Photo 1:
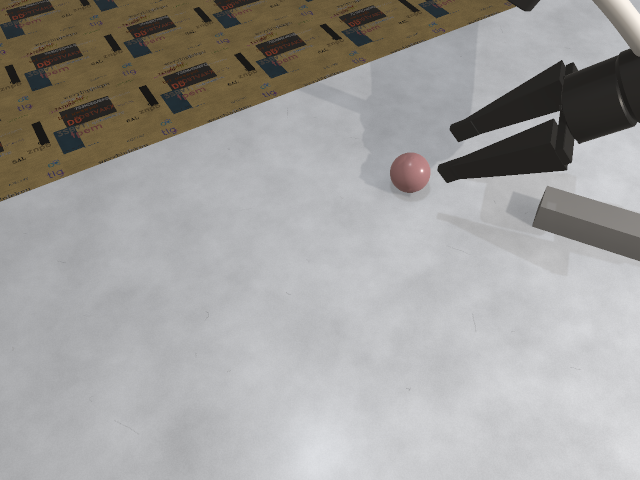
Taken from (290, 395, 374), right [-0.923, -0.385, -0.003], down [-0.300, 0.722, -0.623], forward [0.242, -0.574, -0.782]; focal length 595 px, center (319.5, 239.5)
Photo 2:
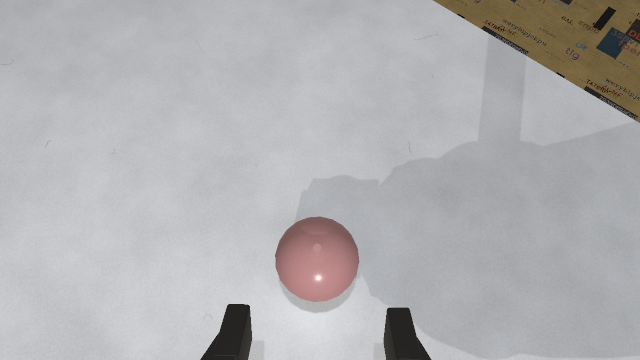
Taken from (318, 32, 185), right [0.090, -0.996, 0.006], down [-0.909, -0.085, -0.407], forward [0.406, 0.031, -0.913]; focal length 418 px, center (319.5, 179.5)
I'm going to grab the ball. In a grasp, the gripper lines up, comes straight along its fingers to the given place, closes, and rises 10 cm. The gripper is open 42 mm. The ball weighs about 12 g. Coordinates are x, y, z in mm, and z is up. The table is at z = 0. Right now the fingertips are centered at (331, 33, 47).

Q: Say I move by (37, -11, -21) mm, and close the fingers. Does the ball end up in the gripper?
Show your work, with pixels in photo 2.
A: Open fingertips: (300, 231) and (406, 234)
Their height above the table: 25 mm
Way in: a finger hits the ball at (296, 269).
Answer: No.

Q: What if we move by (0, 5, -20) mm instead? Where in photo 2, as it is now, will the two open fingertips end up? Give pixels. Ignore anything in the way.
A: (246, 326) and (363, 328)

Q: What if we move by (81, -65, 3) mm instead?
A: (452, 115) and (562, 117)

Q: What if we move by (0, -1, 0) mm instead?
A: (254, 322) and (388, 325)

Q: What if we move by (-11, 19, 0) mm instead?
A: (182, 355) and (320, 358)

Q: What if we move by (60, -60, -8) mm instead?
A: (431, 177) and (540, 179)
